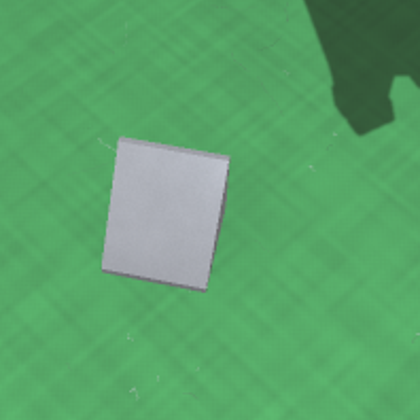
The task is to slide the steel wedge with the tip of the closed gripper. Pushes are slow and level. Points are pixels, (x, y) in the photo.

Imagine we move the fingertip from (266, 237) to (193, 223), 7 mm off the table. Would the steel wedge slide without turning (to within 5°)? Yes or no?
Yes
